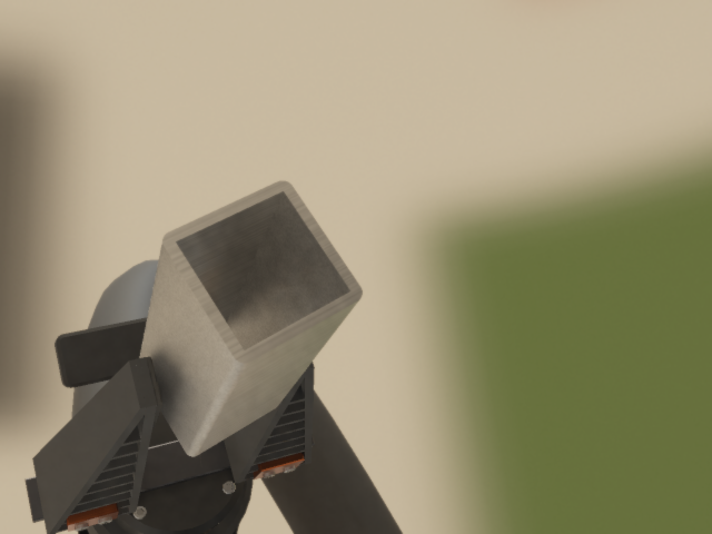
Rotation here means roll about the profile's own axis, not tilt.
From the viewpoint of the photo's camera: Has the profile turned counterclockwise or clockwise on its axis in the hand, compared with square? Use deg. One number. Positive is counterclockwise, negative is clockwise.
17
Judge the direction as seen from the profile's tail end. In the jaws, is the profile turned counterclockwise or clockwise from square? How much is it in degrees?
17° clockwise
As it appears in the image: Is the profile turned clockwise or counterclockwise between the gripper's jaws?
Counterclockwise
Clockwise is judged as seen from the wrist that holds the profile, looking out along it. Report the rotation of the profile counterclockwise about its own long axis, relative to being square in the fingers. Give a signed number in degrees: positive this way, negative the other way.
-17
